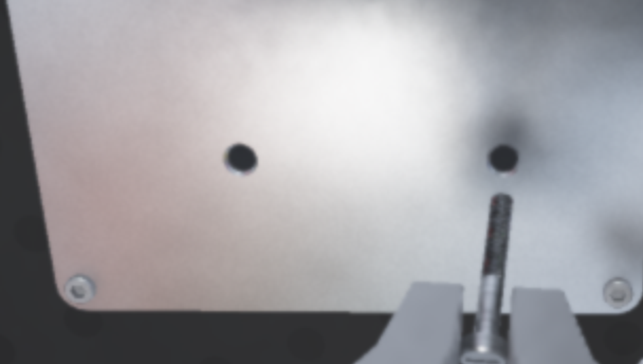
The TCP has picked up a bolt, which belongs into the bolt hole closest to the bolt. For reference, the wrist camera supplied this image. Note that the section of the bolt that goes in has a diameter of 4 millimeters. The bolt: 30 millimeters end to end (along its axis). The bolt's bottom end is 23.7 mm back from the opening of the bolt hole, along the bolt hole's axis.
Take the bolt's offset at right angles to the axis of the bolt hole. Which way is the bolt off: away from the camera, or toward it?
toward
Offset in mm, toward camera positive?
2 mm
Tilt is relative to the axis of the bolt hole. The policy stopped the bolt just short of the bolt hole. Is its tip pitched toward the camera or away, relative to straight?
Its tip is pitched toward the camera.
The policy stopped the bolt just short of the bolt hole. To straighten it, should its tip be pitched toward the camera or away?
Its tip should be pitched away from the camera.
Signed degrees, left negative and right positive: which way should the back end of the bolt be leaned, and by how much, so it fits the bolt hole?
+4°
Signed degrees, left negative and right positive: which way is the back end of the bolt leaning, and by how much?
-4°
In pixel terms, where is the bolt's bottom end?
(502, 199)
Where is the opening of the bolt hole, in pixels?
(503, 160)
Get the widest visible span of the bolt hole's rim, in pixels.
29 px
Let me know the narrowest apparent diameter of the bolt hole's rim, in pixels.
27 px
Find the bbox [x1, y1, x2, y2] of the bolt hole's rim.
[489, 147, 518, 174]
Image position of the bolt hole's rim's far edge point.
(503, 174)
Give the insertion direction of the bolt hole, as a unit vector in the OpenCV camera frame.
[0.03, -0.35, 0.94]
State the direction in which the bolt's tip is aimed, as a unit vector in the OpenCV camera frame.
[0.11, -0.79, 0.60]
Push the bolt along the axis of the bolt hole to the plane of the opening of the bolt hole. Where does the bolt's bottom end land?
(503, 152)
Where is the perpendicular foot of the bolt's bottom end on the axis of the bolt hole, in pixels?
(502, 208)
